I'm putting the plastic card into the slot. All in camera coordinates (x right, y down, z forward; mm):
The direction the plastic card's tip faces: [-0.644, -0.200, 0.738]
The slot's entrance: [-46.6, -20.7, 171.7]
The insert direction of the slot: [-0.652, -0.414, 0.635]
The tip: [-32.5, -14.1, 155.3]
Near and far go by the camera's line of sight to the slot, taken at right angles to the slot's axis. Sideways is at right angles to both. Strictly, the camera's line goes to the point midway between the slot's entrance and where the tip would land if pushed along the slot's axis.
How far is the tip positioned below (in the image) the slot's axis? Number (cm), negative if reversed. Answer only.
-0.18
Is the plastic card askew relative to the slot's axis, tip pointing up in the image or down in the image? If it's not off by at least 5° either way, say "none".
Down
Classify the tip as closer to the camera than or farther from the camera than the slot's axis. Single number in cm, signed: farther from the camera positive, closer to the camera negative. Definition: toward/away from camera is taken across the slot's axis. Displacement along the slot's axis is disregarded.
-0.30
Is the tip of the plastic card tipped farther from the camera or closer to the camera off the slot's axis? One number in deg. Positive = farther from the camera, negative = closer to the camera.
+10
